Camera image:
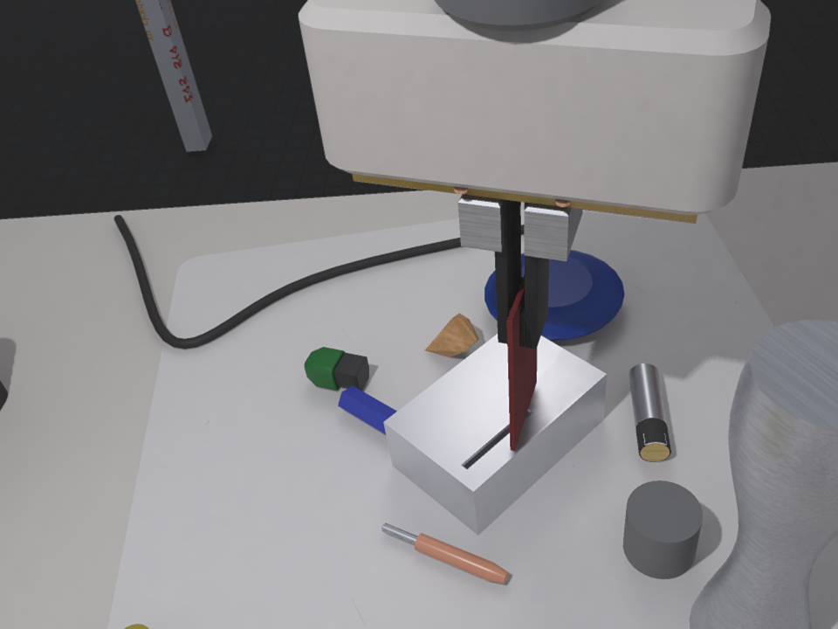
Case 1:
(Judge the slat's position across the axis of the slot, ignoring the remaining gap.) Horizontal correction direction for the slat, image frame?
left

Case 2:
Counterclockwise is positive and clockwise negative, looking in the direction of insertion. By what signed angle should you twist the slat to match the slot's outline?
-28°

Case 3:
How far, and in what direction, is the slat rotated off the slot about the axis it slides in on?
28 degrees counterclockwise

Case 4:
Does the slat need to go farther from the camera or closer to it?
Closer to the camera, by 11 mm.

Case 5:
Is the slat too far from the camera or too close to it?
Too far from the camera, by 11 mm.
